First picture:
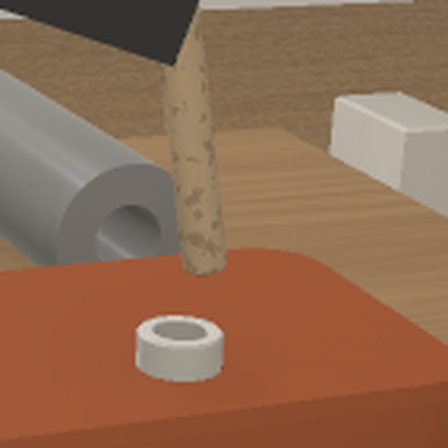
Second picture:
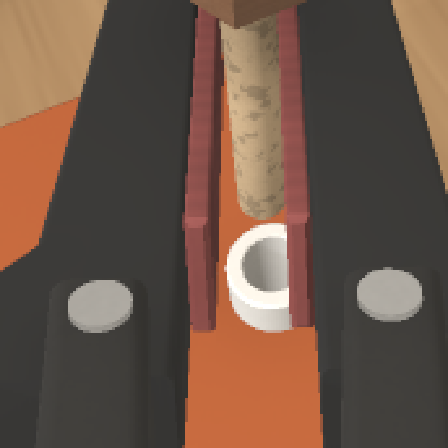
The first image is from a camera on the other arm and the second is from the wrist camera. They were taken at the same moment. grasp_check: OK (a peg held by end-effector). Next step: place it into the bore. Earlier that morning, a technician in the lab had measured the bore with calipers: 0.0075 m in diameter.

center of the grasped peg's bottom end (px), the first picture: (205, 268)
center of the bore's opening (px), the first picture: (180, 330)
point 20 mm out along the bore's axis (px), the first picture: (190, 190)
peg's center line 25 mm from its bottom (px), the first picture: (185, 91)
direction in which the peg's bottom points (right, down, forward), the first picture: [0.14, 0.89, 0.43]
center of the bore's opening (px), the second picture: (272, 262)
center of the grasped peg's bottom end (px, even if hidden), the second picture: (262, 197)
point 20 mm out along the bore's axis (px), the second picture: (256, 159)
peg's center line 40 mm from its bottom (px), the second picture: (248, 16)
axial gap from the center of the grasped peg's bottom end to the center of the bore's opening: 9 mm
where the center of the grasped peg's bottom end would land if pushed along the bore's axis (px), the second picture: (269, 242)
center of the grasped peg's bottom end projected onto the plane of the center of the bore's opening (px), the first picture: (201, 330)
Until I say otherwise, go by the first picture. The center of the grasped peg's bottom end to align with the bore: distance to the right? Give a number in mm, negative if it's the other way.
-3
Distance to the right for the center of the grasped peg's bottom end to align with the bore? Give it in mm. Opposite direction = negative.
-3
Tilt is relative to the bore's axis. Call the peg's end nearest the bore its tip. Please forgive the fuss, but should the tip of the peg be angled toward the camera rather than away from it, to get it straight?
Yes
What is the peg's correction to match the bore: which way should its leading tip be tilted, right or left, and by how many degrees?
Left, 9.8 degrees
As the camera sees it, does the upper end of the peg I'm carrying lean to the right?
No
